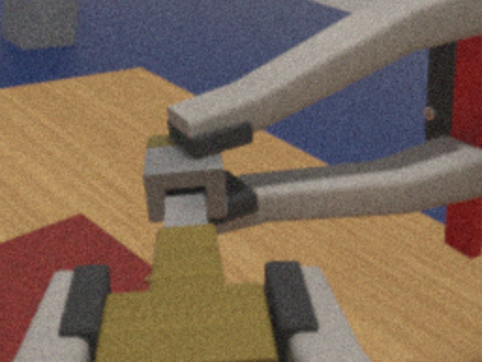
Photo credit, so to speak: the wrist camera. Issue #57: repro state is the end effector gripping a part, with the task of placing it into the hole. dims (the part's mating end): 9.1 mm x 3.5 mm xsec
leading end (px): (185, 201)
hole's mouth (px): (185, 196)
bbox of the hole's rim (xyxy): [164, 186, 206, 205]
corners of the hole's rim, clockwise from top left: (164, 190), (204, 186), (206, 201), (166, 205)
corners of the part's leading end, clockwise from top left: (166, 197), (203, 193), (204, 206), (167, 209)
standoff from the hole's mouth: 0.8 cm
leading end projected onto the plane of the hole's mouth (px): (185, 185)

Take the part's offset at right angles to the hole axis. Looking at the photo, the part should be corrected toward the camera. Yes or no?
No

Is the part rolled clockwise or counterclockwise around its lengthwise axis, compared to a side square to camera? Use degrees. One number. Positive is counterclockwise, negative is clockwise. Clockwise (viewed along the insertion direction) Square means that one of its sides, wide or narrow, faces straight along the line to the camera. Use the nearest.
+4

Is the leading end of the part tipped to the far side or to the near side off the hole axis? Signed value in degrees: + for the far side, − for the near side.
0
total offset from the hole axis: 0.3 cm
